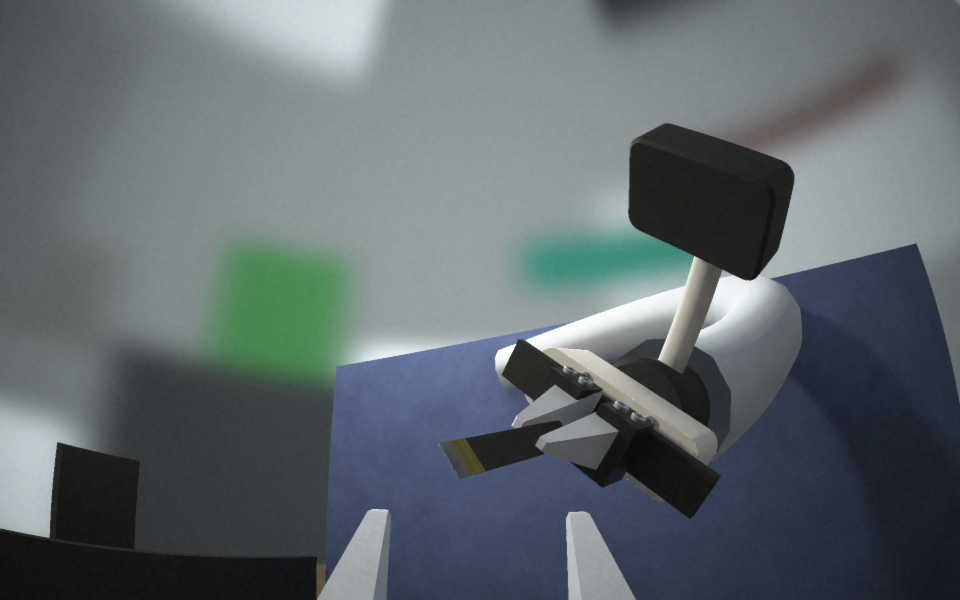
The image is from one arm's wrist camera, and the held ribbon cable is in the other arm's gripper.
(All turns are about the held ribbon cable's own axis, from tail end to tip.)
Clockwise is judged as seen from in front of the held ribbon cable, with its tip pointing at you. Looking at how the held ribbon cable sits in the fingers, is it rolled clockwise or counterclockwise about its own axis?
clockwise
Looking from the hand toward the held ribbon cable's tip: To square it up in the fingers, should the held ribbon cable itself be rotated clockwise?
yes
